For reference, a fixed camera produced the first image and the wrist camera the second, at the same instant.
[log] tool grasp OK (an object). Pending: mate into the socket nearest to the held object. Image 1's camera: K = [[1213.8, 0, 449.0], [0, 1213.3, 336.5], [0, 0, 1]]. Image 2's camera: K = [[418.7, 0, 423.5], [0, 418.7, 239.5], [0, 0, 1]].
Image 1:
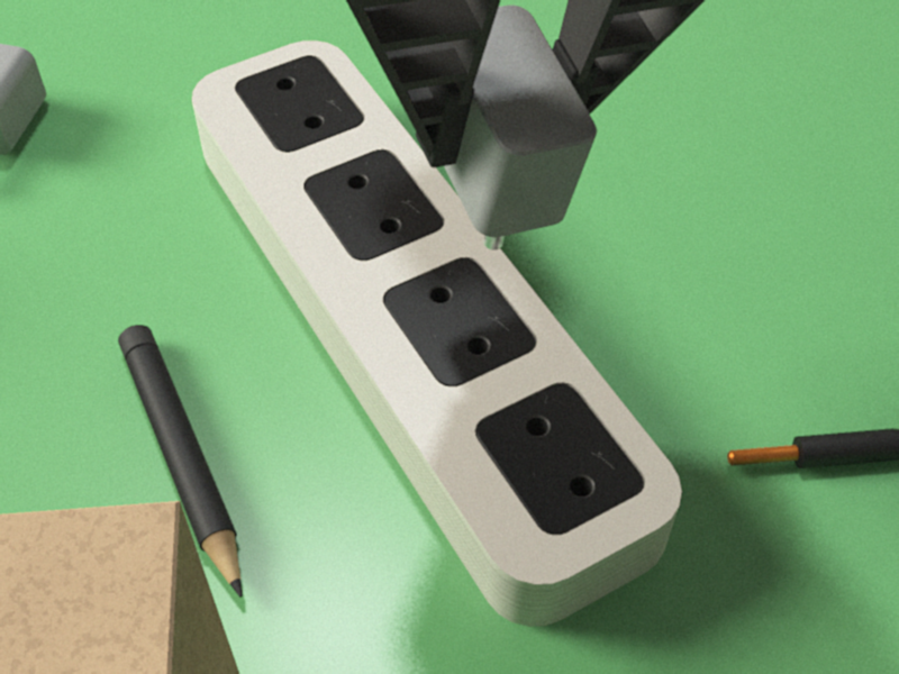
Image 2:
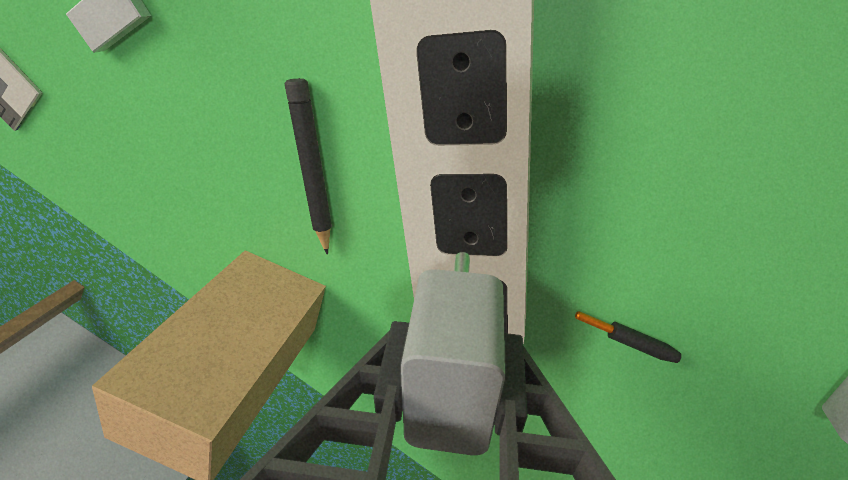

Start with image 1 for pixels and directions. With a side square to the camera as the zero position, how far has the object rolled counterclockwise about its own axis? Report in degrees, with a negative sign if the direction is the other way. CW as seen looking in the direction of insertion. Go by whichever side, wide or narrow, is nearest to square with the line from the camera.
35
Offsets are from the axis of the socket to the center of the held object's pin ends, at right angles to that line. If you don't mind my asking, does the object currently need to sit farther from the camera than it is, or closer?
closer
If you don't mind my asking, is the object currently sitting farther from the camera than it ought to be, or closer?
farther
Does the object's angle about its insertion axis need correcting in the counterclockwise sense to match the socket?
Yes.
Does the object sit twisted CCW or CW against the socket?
It sits twisted 8° CW.
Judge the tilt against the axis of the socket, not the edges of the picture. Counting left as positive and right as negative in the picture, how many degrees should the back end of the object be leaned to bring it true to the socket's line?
9°
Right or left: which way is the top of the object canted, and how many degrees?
Right, 9 degrees
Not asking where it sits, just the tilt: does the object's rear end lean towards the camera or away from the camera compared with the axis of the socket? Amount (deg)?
Towards, 3°
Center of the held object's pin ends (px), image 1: [476, 212]
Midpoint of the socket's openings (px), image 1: [458, 319]
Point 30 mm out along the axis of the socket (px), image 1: [460, 241]
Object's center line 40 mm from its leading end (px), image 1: [512, 88]
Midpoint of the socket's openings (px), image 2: [469, 217]
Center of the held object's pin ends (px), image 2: [460, 279]
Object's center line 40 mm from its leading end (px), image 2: [450, 397]
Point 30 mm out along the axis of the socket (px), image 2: [454, 259]
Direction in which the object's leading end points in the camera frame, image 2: [0.13, -0.62, 0.77]
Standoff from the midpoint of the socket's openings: 39 mm
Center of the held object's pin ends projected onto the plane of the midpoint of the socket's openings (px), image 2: [478, 219]
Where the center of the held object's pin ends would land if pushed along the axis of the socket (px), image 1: [472, 316]
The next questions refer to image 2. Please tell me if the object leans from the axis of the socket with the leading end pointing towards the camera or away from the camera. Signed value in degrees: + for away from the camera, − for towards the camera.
-5
